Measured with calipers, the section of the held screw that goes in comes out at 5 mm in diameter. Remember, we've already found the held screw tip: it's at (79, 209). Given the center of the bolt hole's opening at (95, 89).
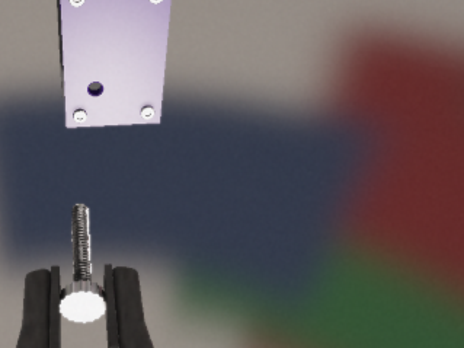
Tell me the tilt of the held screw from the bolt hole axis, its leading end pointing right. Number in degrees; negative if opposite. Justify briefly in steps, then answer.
Leading end at (79, 209)
30 mm back along its center line: (82, 282)
If it were straight, that would be at (87, 284)
The difference has a component of 4.7 px left
At about 3.76 px/mm, that's 4.7 / 3.76 = 1.3 mm
Its tail end leans asin(1.3 / 30) = 2° that way, so its leading end points right
So: +2

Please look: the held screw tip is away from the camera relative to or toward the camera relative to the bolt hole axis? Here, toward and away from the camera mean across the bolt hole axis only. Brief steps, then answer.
Leading end at (79, 209), bolt hole at (95, 89)
Gap along the axis ≈ 64.8 mm
Pushed straight in, it lands at (68, 98)
Its miss has a component of 5.2 px away from the camera
Scale that way ≈ 2.34 px/mm
Offset = 5.2 / 2.34 = 2.2 mm
So: Away

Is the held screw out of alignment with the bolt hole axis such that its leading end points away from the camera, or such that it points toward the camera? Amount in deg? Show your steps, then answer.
Leading end at (79, 209)
30 mm back along its center line: (82, 282)
If it were straight, that would be at (87, 284)
The difference has a component of 2.6 px toward the camera
At about 2.47 px/mm, that's 2.6 / 2.47 = 1.1 mm
Its tail end leans asin(1.1 / 30) = 2° that way, so its leading end points away from the camera
So: Away, 2°

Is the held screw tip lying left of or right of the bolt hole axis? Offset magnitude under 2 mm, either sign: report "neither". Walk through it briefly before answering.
Leading end at (79, 209), bolt hole at (95, 89)
Gap along the axis ≈ 64.8 mm
Pushed straight in, it lands at (68, 98)
Its miss has a component of 27.8 px left
Scale that way ≈ 2.6 px/mm
Offset = 27.8 / 2.6 = 10.7 mm
So: Left

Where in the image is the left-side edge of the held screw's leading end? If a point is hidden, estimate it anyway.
(71, 210)

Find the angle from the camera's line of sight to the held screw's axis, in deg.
40°

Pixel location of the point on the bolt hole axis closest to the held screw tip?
(114, 199)
